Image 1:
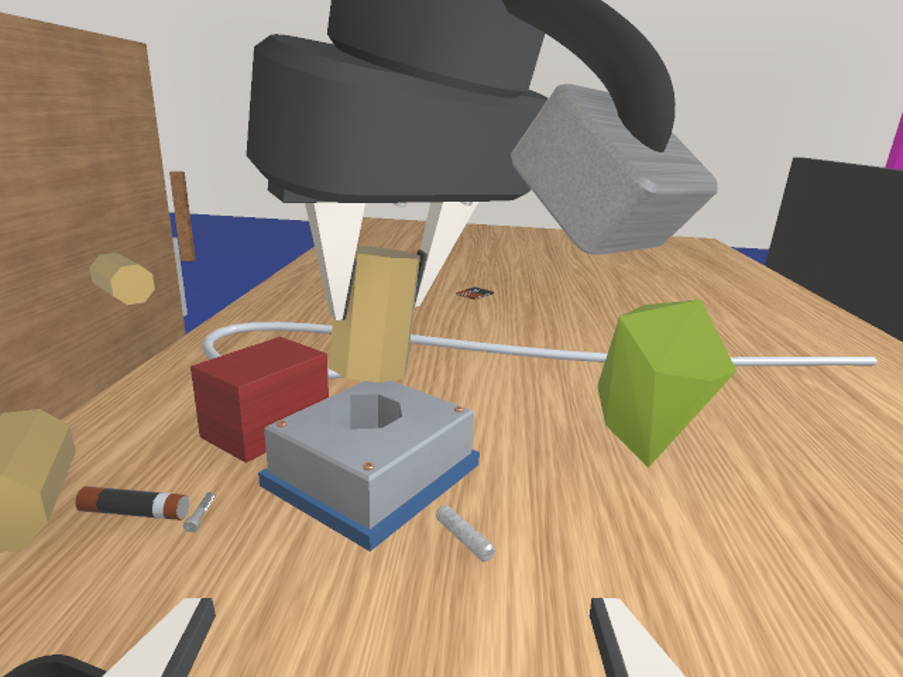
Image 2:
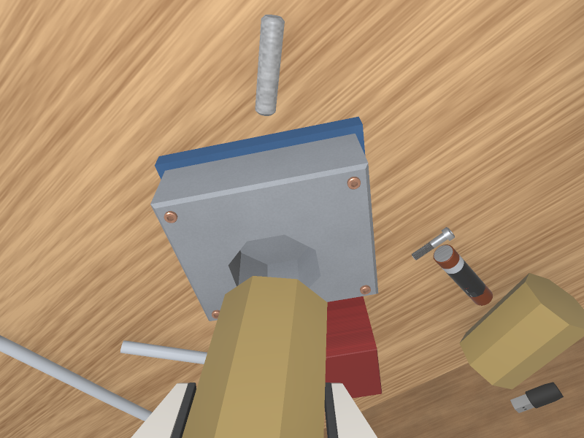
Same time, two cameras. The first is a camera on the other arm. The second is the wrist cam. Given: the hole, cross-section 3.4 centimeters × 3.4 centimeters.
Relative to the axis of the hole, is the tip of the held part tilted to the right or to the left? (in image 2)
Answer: Right

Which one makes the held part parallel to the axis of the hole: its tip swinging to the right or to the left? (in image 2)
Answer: Left

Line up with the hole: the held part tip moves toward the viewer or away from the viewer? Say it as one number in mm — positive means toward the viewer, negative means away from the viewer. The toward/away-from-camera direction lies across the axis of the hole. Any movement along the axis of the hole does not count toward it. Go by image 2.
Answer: -3.0

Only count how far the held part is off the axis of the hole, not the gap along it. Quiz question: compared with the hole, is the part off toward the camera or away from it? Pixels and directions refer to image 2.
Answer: Toward it

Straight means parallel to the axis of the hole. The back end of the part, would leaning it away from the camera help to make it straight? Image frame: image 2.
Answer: No

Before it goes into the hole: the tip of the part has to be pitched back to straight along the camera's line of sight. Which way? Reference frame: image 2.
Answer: Away from the lens
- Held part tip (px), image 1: (368, 369)
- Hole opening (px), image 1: (365, 410)
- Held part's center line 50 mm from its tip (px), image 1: (379, 259)
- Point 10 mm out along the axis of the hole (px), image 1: (365, 391)
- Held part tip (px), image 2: (276, 311)
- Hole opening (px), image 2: (275, 270)
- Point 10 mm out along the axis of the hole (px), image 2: (275, 289)
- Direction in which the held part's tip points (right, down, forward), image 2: [0.10, -0.61, 0.78]
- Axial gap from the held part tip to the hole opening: 22.8 mm
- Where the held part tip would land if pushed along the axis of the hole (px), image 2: (275, 265)
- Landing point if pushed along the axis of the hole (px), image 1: (369, 413)

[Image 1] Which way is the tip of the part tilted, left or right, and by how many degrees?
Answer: Left, 5.7 degrees

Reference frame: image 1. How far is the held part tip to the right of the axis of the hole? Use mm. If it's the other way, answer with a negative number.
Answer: +1.8
